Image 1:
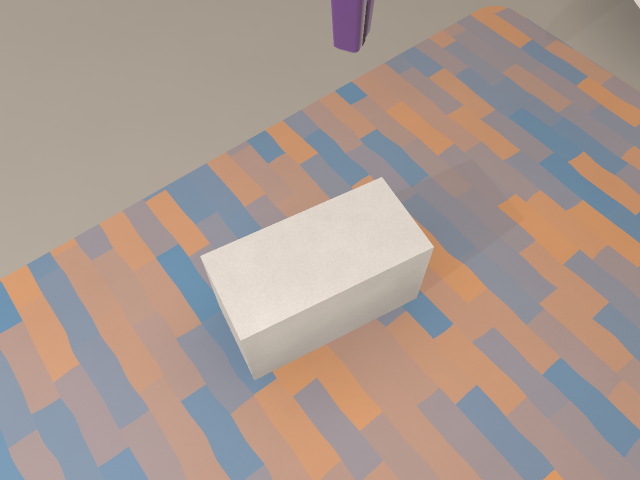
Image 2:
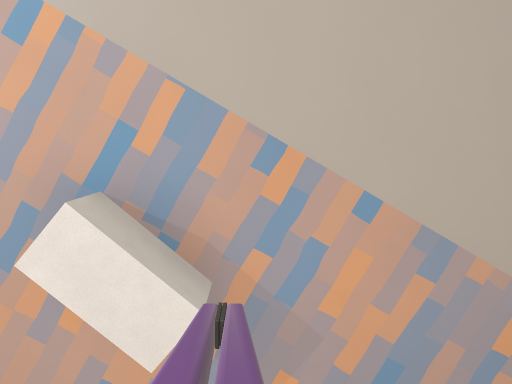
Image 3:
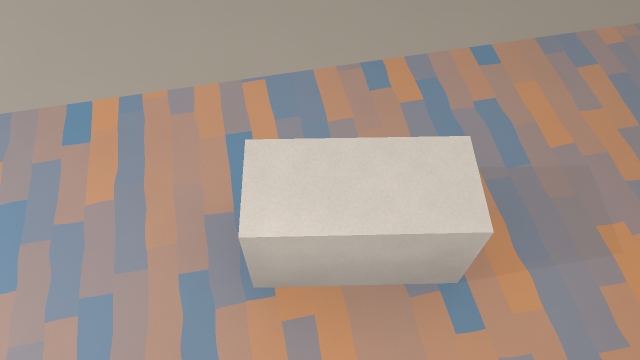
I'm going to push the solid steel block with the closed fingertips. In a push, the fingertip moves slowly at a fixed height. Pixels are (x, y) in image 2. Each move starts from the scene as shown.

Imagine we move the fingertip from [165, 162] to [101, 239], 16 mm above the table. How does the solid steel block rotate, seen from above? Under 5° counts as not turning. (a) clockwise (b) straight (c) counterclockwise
c

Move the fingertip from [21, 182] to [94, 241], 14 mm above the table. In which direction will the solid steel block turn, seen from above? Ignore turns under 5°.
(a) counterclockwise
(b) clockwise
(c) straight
c

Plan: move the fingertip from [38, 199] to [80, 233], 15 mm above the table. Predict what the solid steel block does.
It slides along with almost no turn.

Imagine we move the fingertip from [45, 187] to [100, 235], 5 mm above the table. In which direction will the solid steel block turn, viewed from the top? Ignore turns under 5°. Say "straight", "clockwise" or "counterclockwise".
straight

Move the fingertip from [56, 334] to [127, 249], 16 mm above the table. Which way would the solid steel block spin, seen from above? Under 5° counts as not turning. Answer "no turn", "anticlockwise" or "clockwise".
clockwise

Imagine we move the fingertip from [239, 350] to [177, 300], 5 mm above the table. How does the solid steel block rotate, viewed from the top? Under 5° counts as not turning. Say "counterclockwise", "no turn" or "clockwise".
no turn

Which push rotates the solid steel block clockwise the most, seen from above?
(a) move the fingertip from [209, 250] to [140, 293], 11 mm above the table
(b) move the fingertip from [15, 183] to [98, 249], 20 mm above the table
(a)
